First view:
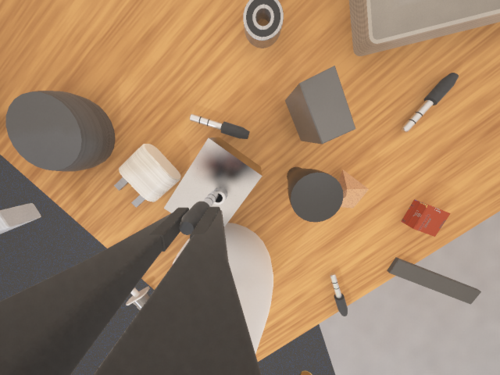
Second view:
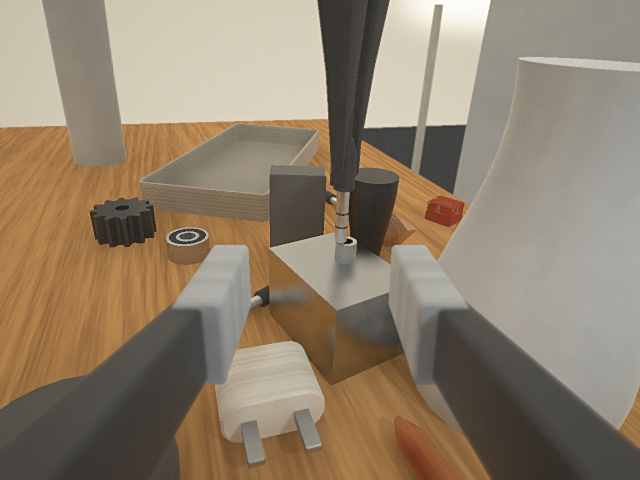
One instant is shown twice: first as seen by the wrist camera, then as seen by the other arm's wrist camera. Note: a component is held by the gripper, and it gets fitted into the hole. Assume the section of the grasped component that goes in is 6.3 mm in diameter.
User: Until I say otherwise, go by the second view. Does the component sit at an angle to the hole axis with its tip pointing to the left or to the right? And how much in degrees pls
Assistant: right, 1°

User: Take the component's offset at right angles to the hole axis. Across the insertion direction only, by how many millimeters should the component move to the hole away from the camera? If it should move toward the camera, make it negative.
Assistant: +1.6 mm

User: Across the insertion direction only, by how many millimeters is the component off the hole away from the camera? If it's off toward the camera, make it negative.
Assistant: -1.6 mm
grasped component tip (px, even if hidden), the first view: (214, 194)
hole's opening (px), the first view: (217, 198)
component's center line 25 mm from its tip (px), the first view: (204, 206)
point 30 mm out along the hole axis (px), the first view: (208, 213)
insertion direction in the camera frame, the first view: [0.03, -0.25, 0.97]
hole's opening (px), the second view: (346, 241)
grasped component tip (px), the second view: (340, 241)
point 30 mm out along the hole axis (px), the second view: (350, 187)
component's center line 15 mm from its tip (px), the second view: (341, 215)
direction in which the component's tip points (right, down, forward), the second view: [-0.03, 0.88, 0.48]
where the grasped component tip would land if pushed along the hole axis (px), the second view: (340, 242)
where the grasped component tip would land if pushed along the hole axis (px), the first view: (214, 194)
